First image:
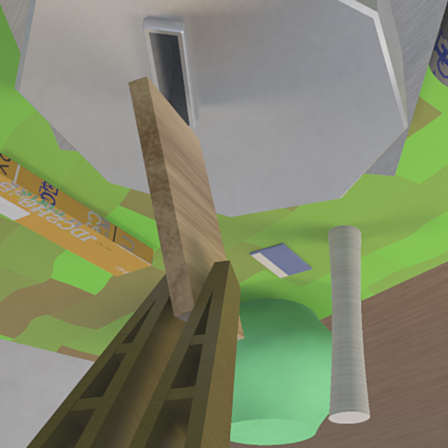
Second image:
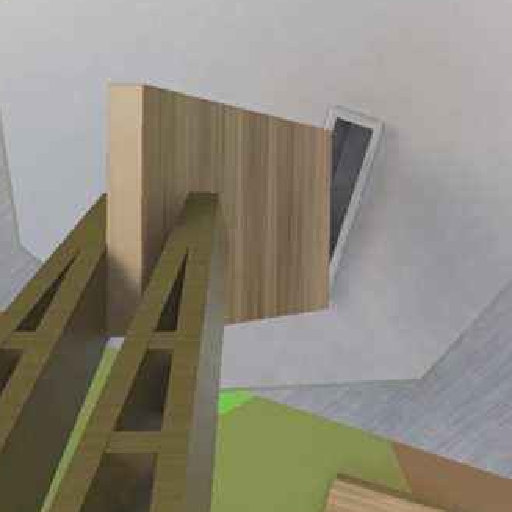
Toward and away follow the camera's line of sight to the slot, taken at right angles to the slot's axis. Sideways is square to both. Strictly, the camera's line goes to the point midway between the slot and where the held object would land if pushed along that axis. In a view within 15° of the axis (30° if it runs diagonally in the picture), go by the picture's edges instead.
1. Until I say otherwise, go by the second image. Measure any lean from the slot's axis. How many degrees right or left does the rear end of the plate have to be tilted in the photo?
11° right.
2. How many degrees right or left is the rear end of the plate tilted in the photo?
11° left.
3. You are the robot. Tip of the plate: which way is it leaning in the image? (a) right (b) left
a
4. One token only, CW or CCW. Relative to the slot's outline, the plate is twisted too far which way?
CCW
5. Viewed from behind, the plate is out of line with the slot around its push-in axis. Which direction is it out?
Counterclockwise
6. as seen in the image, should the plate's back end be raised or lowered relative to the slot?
it should be lowered.
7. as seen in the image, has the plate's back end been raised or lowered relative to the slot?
it's been raised.
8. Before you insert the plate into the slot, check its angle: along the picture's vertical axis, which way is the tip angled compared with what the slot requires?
Down
